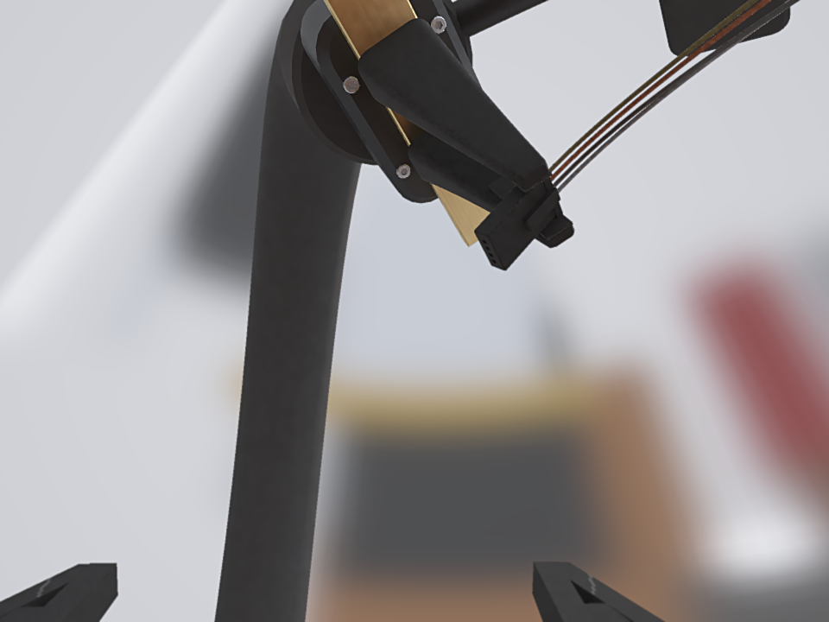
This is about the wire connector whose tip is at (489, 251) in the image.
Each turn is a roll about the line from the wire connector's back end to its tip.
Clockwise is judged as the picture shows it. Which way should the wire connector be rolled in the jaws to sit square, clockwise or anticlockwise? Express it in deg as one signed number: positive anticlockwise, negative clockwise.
+5
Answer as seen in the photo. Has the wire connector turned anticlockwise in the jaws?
no
